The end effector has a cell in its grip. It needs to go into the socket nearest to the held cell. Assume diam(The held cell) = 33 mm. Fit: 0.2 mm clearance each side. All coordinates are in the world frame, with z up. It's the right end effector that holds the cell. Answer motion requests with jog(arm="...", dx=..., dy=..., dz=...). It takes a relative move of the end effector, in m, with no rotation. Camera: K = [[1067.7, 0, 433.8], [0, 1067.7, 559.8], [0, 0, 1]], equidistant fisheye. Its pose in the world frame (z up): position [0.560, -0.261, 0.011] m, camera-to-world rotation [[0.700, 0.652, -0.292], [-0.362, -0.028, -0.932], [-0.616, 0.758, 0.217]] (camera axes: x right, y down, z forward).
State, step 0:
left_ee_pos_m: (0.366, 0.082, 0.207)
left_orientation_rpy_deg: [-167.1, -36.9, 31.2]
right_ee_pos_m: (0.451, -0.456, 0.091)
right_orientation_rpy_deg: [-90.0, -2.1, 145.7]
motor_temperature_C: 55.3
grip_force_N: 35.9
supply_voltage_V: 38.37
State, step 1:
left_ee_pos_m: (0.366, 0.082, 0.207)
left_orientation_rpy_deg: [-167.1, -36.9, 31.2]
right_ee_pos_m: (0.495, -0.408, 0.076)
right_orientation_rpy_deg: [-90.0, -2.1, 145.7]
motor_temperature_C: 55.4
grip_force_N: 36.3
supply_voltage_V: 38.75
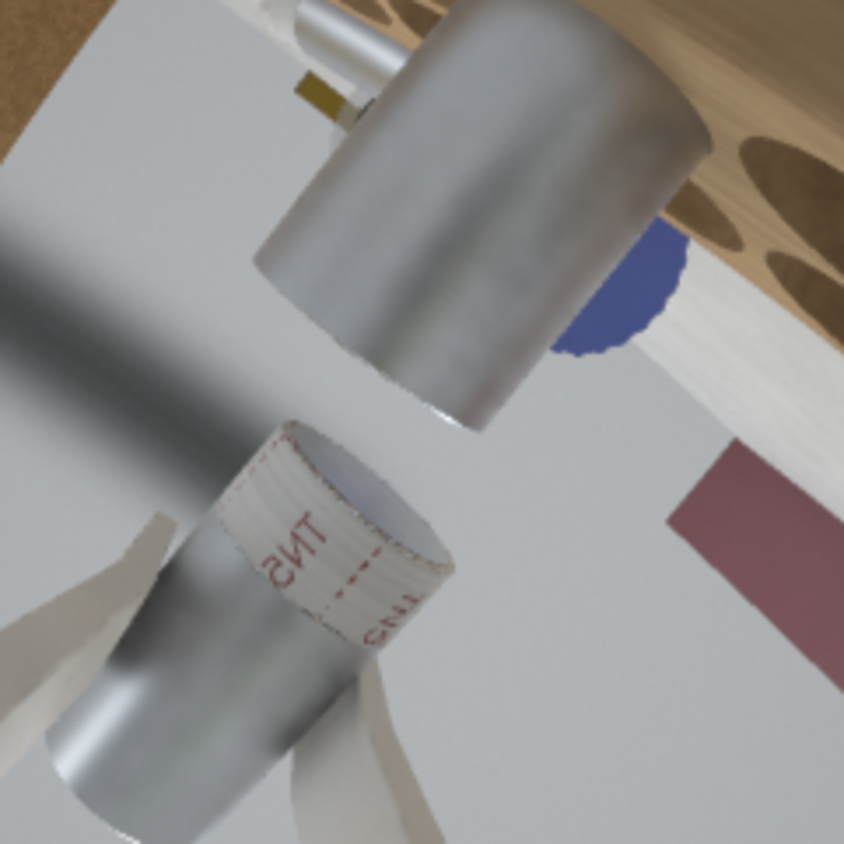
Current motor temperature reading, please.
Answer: 55.4 C
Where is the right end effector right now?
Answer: (0.495, -0.408, 0.076)
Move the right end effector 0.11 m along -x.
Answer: jog(arm="right", dx=-0.110, dy=0.000, dz=0.000)
